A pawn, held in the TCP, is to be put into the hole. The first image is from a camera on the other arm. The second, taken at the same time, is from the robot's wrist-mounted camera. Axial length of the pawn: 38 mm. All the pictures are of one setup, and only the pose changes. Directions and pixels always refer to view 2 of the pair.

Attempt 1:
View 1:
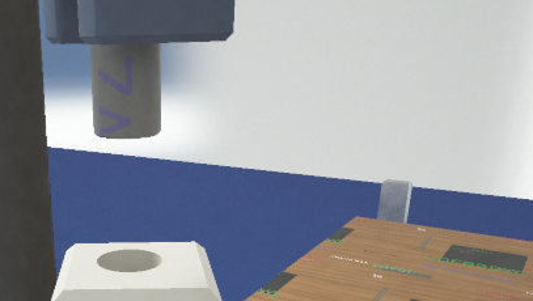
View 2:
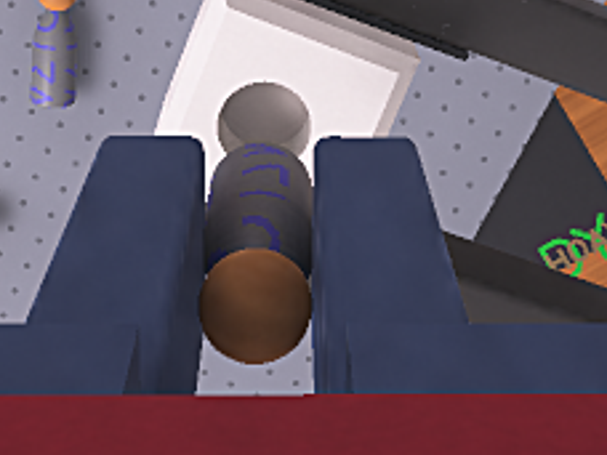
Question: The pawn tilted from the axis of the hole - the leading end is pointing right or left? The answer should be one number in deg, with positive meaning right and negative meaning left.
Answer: 0.0
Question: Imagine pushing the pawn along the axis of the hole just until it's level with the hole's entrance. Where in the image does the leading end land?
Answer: (264, 127)

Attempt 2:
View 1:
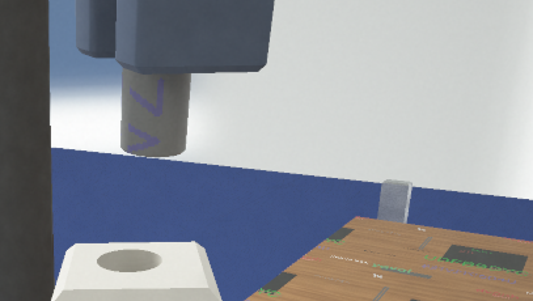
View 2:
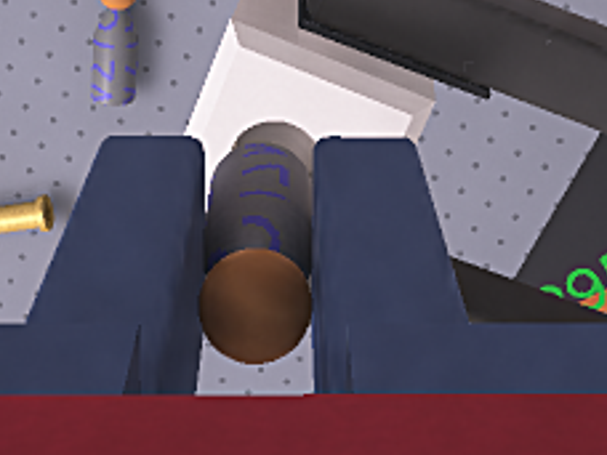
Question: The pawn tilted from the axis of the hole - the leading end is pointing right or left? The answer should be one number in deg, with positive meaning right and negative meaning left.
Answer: -4.1
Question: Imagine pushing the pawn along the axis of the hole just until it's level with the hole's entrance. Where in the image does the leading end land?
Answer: (276, 131)
